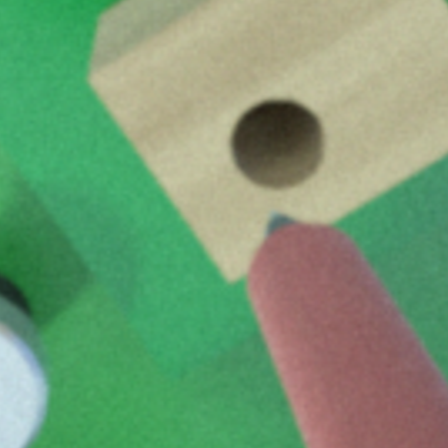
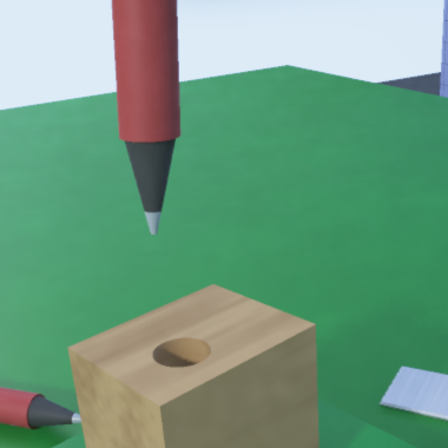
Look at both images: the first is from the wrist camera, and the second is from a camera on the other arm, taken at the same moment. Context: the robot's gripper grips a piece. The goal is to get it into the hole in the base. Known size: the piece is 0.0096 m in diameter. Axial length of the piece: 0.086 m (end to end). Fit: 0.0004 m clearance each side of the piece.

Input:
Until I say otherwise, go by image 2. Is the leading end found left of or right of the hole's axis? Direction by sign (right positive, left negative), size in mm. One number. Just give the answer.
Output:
-2.3
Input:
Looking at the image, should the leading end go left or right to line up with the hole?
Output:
Right
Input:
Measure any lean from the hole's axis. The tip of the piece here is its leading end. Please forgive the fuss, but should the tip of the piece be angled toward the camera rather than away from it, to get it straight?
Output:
No
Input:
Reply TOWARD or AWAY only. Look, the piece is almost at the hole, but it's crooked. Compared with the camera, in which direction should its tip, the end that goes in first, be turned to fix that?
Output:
AWAY
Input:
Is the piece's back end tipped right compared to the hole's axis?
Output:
Yes
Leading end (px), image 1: x=274, y=215
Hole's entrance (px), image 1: x=278, y=144
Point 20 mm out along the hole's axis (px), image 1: x=297, y=206
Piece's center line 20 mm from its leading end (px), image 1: x=317, y=298
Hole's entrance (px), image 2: x=181, y=352
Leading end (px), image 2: x=154, y=233
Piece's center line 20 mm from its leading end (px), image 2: x=148, y=108
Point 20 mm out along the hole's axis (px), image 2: x=169, y=245
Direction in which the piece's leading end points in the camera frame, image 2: [0.04, 0.93, 0.37]
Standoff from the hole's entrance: 22.4 mm
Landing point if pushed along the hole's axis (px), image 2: x=168, y=353
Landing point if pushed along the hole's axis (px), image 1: x=256, y=144
